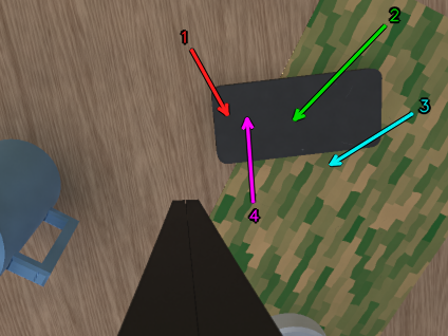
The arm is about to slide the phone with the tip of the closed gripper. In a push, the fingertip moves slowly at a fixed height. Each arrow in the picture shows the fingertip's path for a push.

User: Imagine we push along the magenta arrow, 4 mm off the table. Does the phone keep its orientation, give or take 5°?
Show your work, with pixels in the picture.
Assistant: The push goes from [253, 201] to [247, 119].
In the picture, it goes mostly up.
The center of mass is at [296, 116].
The push's line passes left of the center of mass.
Pushing up, left of the center of mass, turns it clockwise.
Answer: No.
